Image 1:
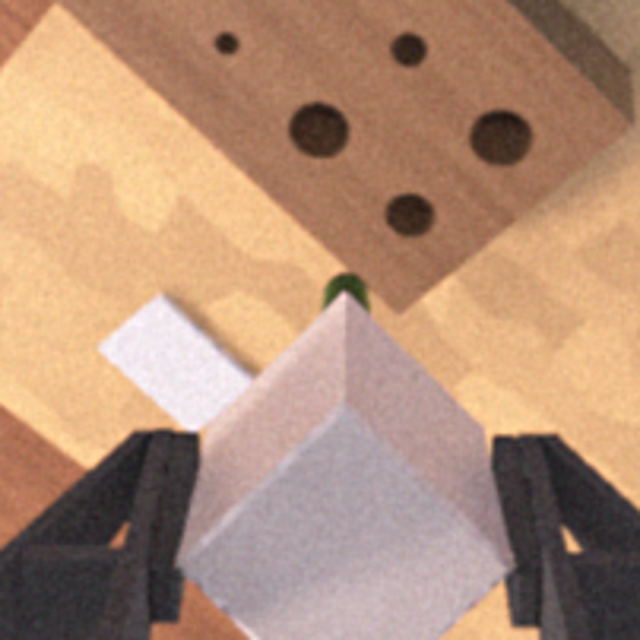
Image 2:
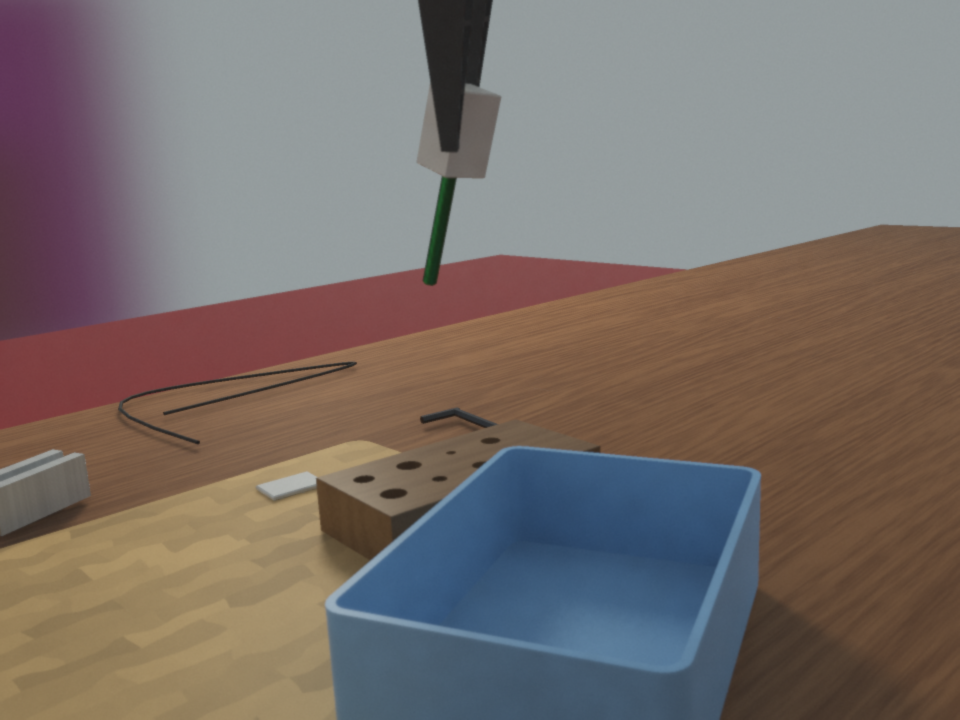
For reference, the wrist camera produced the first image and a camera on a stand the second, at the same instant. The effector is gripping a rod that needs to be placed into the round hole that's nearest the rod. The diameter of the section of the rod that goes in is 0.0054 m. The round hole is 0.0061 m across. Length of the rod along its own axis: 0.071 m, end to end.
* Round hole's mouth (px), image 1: [409, 50]
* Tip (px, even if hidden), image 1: [346, 293]
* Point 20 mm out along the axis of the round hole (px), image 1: [396, 101]
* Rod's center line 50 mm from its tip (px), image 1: [345, 458]
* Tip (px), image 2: [429, 283]
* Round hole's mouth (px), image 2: [439, 478]
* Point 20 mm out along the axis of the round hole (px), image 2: [436, 429]
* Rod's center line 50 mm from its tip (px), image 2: [454, 148]
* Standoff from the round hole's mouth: 75.7 mm
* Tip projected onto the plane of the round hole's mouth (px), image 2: [441, 478]
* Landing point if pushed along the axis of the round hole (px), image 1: [409, 45]
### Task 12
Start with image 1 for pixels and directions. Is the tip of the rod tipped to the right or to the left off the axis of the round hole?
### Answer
Left
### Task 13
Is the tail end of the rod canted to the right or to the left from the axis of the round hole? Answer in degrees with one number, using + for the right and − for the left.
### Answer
4
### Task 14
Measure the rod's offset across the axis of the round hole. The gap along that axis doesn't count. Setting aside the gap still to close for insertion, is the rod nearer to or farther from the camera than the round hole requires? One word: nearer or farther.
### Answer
nearer
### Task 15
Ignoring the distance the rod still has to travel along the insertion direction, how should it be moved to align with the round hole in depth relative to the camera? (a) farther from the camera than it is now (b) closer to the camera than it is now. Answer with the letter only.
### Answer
a
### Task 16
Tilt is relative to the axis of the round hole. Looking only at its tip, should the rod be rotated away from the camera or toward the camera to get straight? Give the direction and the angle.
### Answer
Toward the camera, 17°
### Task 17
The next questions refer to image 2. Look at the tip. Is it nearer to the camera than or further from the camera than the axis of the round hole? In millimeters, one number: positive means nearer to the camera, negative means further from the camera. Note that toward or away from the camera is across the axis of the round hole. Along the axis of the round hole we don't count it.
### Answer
0.2
